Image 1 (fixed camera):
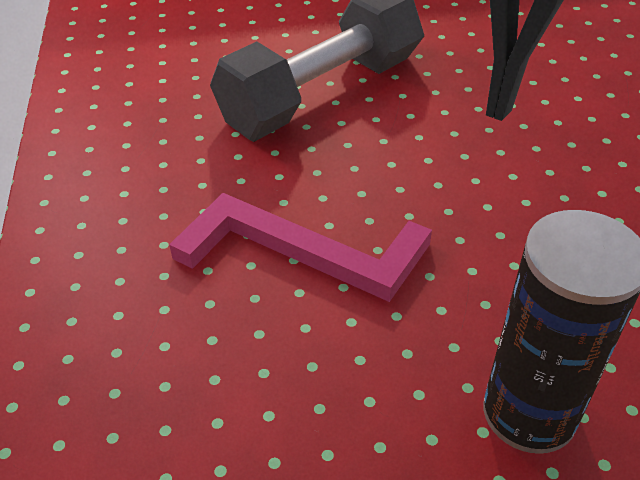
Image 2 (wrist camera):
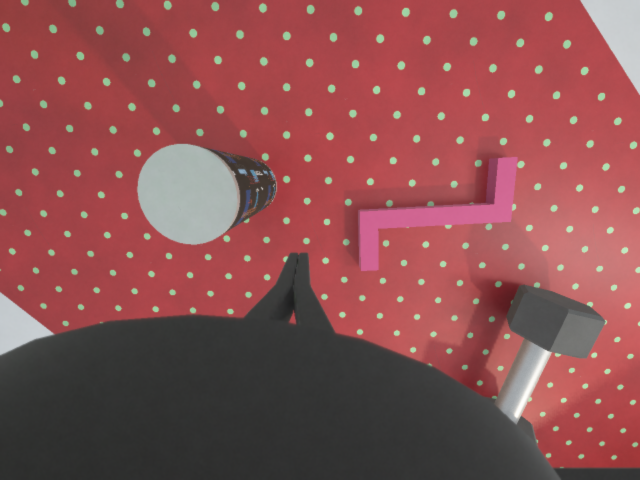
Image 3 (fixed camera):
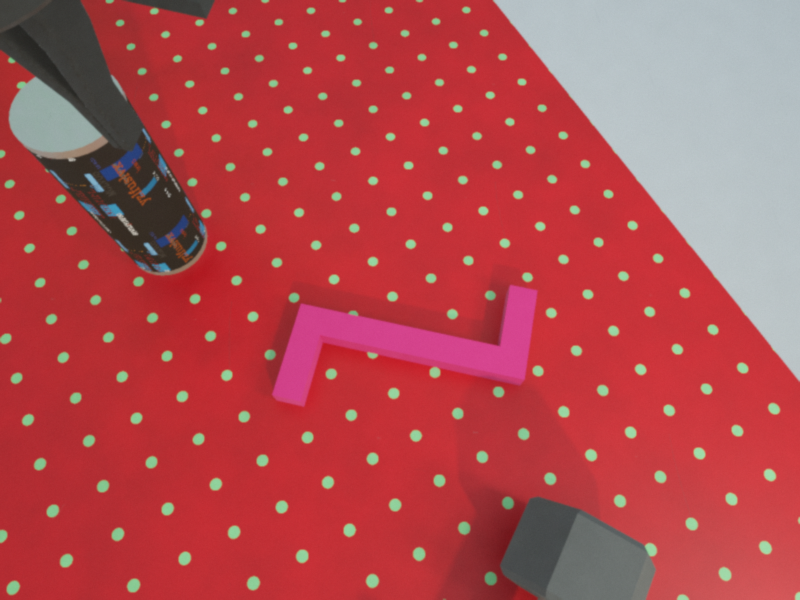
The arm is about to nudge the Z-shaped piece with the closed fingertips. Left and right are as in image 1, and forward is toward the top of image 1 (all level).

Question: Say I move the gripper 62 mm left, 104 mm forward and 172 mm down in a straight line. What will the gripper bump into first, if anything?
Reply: The table
